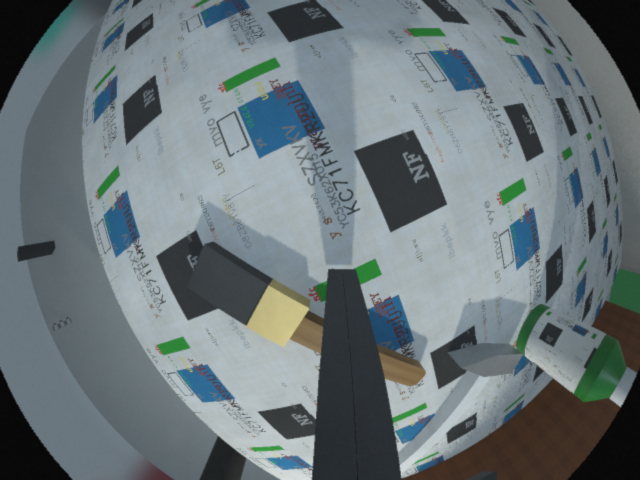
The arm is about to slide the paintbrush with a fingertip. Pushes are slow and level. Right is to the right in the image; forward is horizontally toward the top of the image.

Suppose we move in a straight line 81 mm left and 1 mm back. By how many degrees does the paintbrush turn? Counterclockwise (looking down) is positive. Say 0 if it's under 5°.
15

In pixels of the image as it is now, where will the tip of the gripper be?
(207, 274)

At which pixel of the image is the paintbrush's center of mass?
(304, 327)

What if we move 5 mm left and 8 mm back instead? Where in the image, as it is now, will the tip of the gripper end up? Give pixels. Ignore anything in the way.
(332, 288)

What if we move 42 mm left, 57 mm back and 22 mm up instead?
(267, 376)

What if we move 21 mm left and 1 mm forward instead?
(303, 272)
